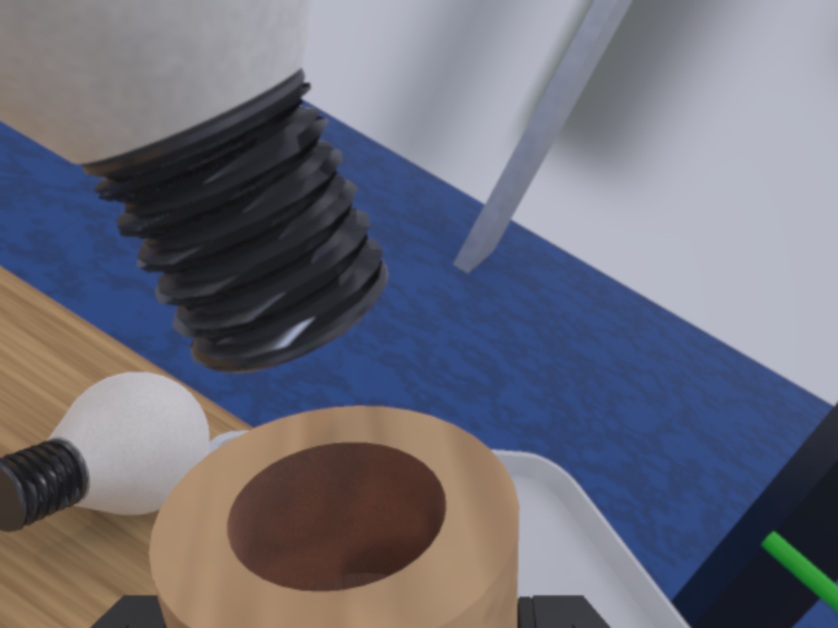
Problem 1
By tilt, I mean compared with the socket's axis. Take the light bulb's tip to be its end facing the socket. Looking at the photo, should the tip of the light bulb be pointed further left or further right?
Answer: It should be pointed further left.
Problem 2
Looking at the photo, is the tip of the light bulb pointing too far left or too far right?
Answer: It's pointing too far right.
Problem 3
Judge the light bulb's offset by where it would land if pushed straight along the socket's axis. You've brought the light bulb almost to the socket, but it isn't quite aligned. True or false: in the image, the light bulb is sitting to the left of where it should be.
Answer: True
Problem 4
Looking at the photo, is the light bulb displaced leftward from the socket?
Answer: Yes
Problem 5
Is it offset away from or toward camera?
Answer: Away
